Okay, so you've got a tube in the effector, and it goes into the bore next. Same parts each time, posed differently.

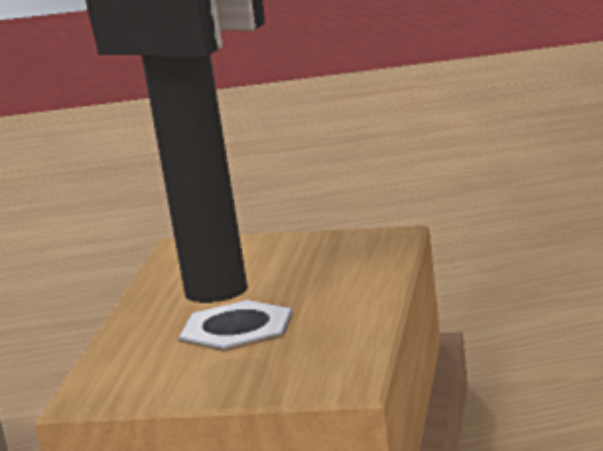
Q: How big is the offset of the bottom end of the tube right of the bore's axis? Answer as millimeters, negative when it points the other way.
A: -3.0
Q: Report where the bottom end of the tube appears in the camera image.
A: (216, 291)
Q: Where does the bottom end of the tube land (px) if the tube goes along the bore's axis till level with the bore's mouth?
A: (223, 332)

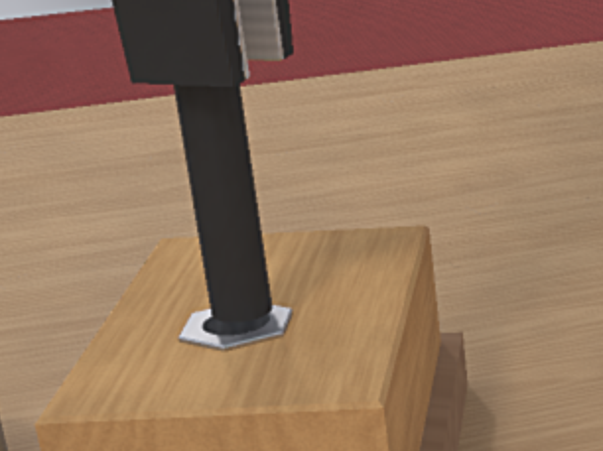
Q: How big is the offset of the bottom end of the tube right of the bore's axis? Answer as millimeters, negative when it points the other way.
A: 1.8
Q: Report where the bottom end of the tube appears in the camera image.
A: (242, 310)
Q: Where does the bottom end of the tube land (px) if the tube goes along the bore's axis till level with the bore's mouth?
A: (243, 317)

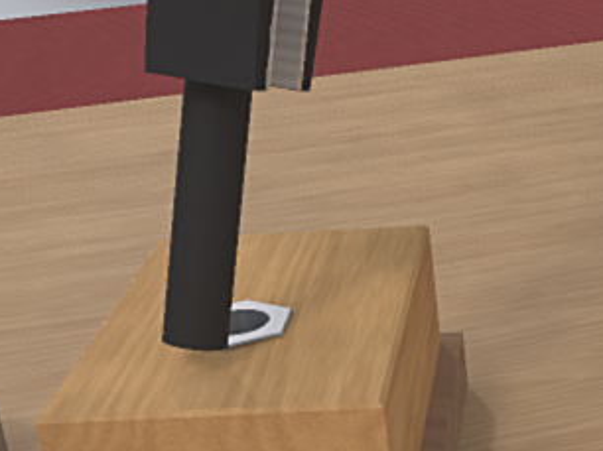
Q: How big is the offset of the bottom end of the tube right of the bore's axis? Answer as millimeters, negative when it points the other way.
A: -9.3
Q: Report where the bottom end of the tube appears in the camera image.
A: (195, 343)
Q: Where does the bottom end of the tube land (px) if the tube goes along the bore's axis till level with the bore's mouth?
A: (198, 361)

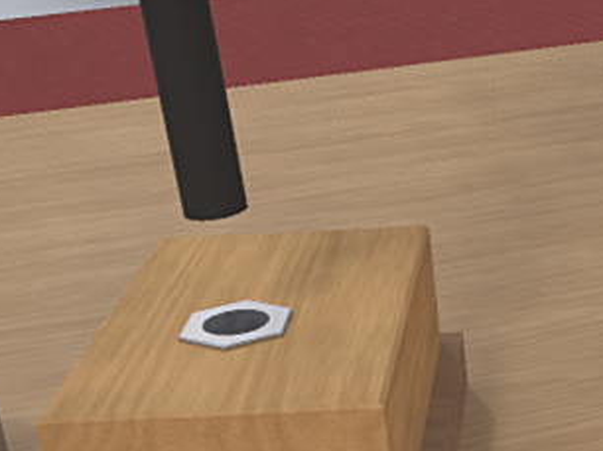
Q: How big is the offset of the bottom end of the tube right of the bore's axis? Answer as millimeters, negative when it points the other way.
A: -0.3
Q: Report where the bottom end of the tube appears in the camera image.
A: (215, 210)
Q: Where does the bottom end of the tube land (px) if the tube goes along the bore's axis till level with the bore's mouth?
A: (235, 328)

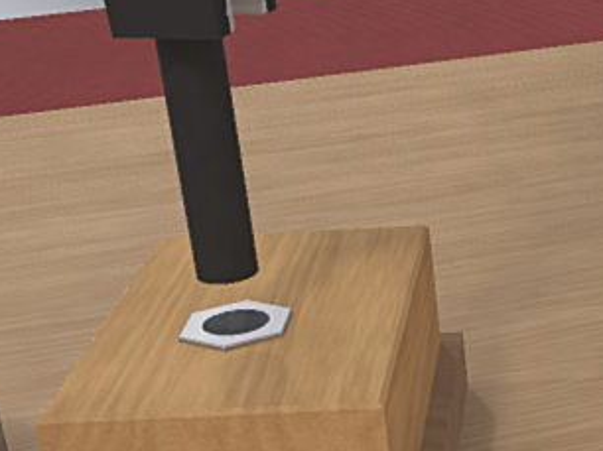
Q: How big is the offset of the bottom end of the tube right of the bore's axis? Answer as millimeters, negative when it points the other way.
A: 0.0
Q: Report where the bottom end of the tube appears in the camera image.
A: (227, 273)
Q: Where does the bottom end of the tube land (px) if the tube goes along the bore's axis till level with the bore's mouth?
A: (236, 322)
